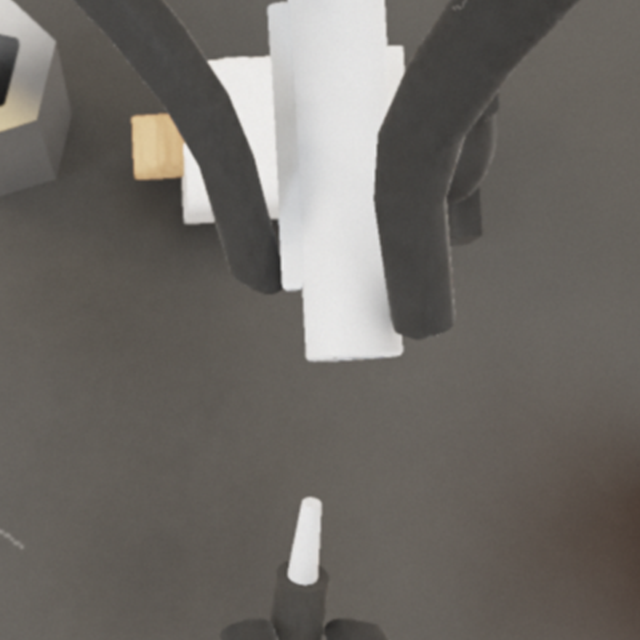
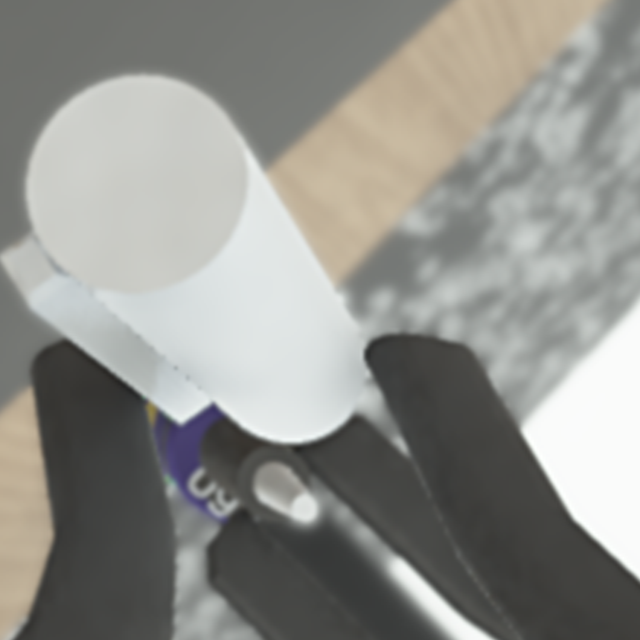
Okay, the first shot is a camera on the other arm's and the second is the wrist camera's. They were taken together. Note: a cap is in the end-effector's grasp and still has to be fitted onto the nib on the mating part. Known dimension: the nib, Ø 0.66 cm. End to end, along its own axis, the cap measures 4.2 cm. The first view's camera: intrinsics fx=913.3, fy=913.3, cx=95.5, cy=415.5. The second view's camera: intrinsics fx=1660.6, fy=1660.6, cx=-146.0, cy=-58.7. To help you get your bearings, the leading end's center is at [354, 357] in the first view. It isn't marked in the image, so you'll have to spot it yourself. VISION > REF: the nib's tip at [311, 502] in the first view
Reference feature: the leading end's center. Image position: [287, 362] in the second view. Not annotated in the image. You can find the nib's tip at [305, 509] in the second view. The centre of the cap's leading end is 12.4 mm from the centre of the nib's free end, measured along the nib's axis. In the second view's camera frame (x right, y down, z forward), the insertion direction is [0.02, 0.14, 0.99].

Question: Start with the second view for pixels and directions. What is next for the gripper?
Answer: Swing the cap's rear end 21° right and 17° toward the bottom of the picture, pivoting on its leading end. Shift the cap 4 mm right and 12 mm toward the bottom of the picture. Then slide it straight on.
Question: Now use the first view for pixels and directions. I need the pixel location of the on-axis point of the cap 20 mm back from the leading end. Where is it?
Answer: [344, 183]
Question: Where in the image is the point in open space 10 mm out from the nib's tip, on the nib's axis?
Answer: [321, 423]
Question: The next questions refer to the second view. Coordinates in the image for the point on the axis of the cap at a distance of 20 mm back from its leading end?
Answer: [228, 292]
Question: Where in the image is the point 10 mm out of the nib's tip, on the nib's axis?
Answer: [341, 538]
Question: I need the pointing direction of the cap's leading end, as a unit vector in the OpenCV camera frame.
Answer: [0.39, 0.41, 0.83]
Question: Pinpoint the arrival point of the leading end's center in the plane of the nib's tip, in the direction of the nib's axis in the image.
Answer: [248, 344]
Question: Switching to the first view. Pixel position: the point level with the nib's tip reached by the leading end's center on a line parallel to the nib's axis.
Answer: [341, 451]
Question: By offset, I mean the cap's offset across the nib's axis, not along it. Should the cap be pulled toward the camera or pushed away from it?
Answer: pulled
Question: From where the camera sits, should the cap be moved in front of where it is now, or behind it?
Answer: in front
